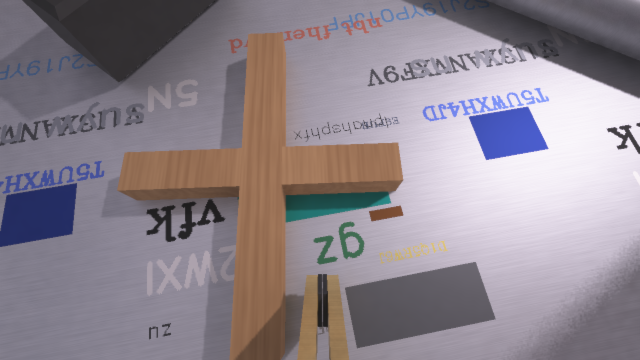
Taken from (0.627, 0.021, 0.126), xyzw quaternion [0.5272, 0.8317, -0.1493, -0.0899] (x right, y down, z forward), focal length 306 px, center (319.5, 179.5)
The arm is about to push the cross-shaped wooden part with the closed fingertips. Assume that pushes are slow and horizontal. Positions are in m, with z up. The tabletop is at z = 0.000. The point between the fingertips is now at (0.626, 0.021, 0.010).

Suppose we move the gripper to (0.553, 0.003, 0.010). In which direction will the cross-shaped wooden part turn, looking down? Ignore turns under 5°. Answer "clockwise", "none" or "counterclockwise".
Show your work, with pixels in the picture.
The push goes from (322, 289) to (357, 112).
In the picture, it goes mostly up.
The center of mass is at (264, 172).
The push's line passes right of the center of mass.
Pushing up, right of the center of mass, turns it counterclockwise.
Answer: counterclockwise
